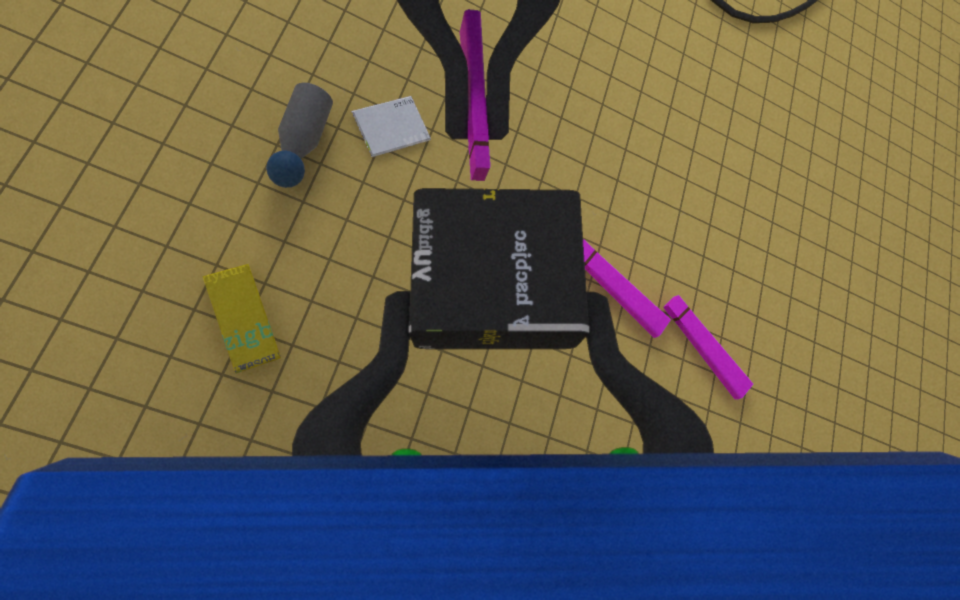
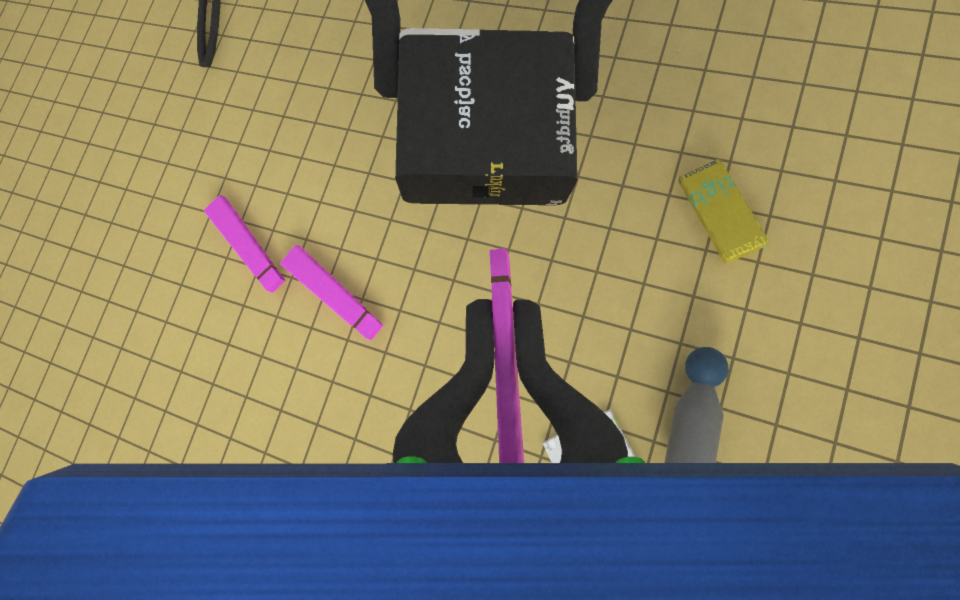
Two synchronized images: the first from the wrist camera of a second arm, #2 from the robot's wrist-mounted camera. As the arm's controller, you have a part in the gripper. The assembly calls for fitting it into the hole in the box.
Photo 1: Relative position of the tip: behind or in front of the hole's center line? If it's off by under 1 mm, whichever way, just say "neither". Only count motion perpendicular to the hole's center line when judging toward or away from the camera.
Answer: behind

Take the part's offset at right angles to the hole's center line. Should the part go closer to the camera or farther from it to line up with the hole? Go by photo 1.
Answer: Closer

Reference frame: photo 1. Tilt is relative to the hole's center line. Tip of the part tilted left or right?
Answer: Right

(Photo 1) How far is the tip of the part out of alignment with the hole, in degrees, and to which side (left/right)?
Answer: 3.2 degrees, right

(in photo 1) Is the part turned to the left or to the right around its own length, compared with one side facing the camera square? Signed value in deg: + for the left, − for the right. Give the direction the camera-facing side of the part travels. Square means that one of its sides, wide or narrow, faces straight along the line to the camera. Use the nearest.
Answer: -13.5

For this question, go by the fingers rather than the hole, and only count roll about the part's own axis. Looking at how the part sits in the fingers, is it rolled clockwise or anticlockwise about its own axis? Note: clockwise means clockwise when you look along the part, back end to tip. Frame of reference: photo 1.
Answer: anticlockwise

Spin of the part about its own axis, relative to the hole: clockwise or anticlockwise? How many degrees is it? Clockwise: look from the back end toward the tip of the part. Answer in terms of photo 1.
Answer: anticlockwise, 9.7°

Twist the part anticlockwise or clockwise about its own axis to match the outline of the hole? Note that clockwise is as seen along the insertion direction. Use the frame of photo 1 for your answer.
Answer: clockwise

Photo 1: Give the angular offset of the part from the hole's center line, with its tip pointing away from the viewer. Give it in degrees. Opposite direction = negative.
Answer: 0.2

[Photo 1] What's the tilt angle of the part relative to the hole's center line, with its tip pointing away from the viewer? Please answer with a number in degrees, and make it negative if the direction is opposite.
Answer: 0.2
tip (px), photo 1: (480, 174)
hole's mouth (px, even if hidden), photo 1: (499, 208)
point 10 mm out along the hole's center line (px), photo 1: (498, 174)
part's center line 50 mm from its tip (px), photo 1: (470, 27)
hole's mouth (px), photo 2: (481, 191)
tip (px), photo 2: (499, 252)
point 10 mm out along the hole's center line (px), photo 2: (481, 232)
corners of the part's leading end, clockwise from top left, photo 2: (489, 249), (506, 248), (509, 255), (493, 256)
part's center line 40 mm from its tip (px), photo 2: (509, 417)
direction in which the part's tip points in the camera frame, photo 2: [-0.05, -0.99, 0.16]
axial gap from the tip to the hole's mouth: 13.4 mm
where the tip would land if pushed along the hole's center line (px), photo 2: (499, 200)
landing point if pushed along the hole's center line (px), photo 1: (480, 218)

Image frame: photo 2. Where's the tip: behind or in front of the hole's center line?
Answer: behind

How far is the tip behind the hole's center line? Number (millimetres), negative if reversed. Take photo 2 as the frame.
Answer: 6.4

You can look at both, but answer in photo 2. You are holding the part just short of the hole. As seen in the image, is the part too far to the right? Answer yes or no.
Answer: Yes
